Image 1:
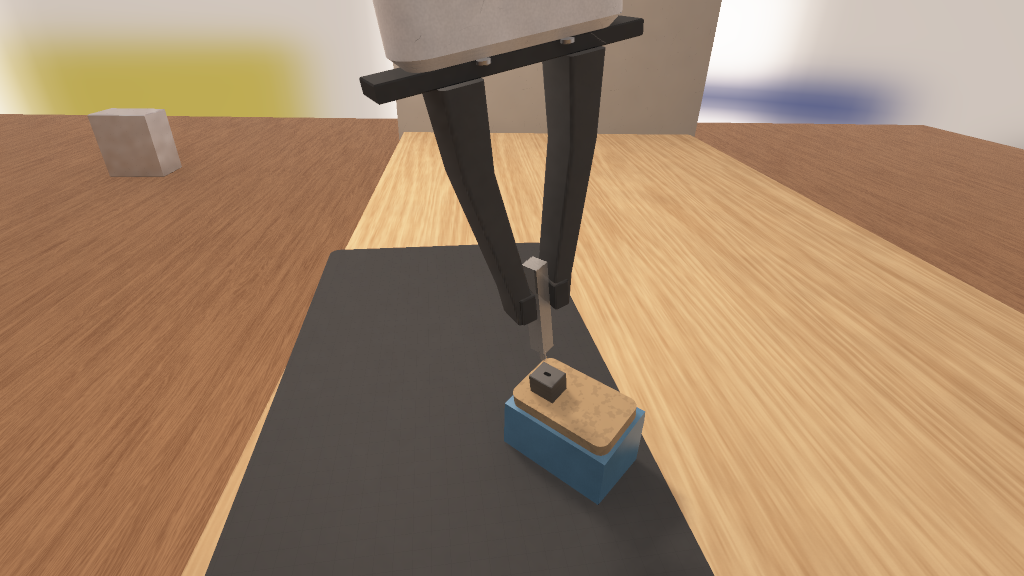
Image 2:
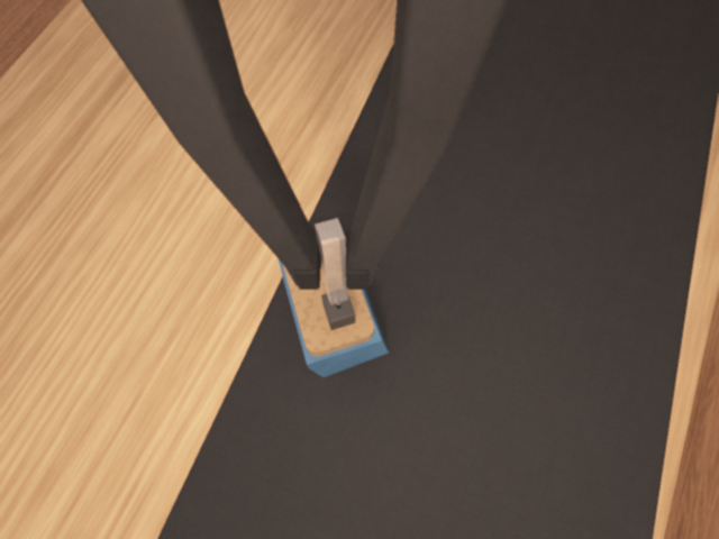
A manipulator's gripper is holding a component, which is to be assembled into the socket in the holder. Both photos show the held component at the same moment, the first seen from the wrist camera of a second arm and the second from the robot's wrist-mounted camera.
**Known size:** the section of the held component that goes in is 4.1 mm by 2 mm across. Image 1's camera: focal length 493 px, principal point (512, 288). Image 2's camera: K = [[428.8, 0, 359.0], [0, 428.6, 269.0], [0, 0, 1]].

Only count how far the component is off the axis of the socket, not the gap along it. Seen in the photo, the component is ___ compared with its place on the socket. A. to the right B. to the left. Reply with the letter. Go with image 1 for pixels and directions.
B

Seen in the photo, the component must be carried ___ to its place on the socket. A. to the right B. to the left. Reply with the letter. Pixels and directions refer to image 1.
A

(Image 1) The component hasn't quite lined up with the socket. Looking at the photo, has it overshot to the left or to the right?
It has overshot to the left.

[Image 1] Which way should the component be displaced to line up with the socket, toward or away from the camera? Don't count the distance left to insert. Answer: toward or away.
toward

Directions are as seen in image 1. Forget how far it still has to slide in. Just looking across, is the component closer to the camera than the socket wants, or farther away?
farther away

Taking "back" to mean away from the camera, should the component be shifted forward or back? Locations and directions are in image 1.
forward
